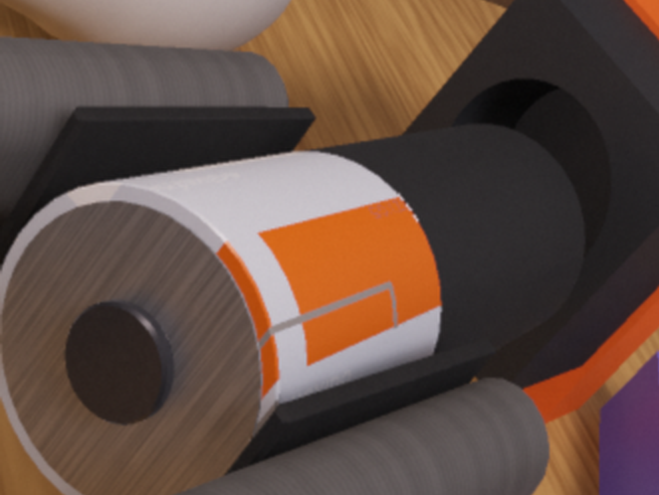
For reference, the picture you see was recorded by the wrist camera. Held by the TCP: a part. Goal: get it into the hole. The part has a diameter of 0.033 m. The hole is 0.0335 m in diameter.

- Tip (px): [487, 230]
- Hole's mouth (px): [521, 181]
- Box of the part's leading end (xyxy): [393, 124, 585, 335]
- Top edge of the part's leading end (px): [472, 124]
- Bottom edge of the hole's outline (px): [528, 284]
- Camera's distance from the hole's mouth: 16.4 cm
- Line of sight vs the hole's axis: 36°
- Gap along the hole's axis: 9 mm
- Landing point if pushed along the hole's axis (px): [523, 226]
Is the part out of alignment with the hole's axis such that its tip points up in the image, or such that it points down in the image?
Up
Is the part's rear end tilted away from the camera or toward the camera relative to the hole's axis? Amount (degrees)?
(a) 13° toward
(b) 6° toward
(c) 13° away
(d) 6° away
b
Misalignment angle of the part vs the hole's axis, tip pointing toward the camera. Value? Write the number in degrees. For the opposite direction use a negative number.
-6
